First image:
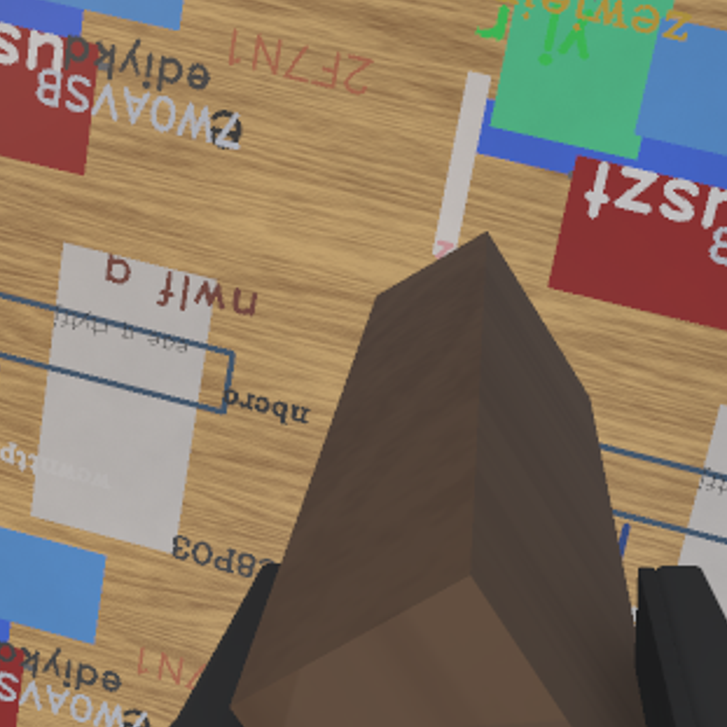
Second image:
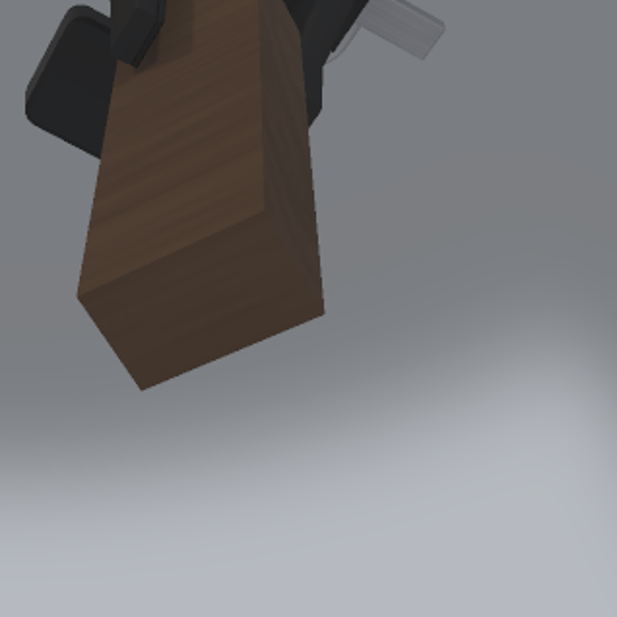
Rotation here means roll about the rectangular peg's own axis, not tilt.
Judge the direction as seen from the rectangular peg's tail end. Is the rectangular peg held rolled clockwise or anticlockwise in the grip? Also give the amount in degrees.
Anticlockwise, 31 degrees
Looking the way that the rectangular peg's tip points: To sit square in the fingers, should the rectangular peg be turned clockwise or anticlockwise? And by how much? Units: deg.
Clockwise, 31 degrees
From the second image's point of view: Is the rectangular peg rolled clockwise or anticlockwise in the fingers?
Clockwise
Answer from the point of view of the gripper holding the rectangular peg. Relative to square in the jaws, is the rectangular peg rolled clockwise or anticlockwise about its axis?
Anticlockwise
